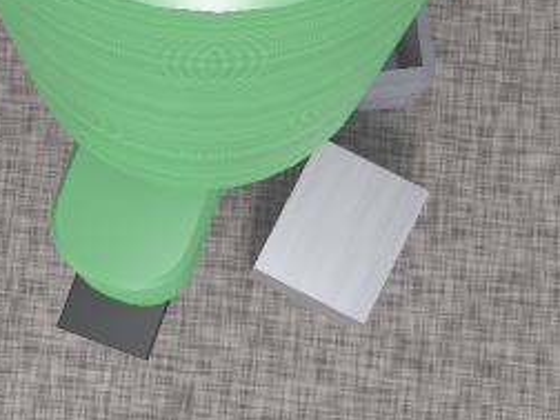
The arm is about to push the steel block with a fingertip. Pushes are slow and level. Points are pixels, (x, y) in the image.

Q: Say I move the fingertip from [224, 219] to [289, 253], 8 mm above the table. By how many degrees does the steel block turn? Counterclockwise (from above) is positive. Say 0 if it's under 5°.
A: 13

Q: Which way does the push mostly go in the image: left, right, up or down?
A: right
